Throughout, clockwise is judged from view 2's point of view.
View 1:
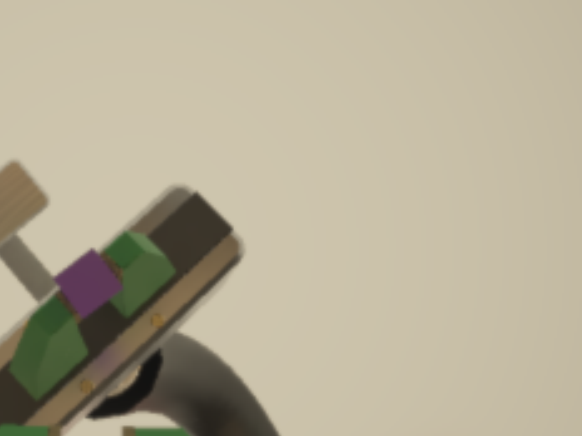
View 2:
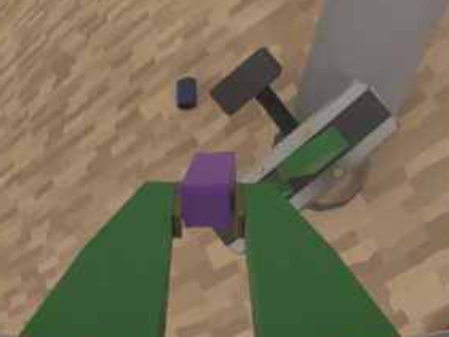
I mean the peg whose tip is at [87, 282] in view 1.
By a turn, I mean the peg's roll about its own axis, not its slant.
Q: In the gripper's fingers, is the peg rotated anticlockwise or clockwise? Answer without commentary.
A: Anticlockwise
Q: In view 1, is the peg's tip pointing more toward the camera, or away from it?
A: Toward
